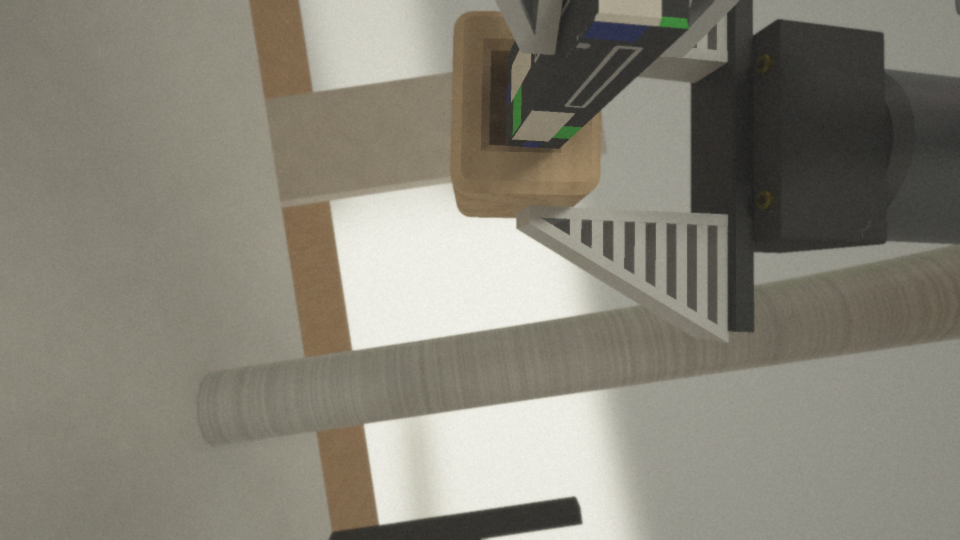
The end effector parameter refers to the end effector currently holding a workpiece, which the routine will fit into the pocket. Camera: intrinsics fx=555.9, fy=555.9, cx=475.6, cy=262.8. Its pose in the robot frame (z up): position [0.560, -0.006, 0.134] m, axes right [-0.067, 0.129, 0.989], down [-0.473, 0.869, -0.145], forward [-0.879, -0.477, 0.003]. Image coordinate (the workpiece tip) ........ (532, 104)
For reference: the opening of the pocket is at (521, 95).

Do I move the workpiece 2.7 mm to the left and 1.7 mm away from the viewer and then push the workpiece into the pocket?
Not yet. Swing the workpiece's back end 7 deg to the left, pivoting on its tip. Then make that move, and push it straight in.
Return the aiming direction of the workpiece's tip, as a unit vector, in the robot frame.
[-0.88, -0.45, -0.12]
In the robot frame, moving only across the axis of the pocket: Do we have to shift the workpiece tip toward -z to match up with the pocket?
yes
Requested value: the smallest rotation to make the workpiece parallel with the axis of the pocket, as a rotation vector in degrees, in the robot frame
[-3, 6, -1]
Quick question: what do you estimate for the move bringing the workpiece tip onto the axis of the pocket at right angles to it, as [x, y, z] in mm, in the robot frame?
[1.2, -2.4, -1.8]
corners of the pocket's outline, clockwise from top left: (491, 46), (554, 47), (552, 144), (489, 142)
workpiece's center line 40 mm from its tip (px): (597, 8)
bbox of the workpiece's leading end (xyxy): [508, 61, 556, 146]
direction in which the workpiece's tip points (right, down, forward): [-0.12, 0.04, 0.99]
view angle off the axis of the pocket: 20 deg
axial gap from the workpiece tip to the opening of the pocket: 1.4 mm
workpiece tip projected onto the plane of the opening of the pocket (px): (532, 106)
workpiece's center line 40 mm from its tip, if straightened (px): (563, 5)
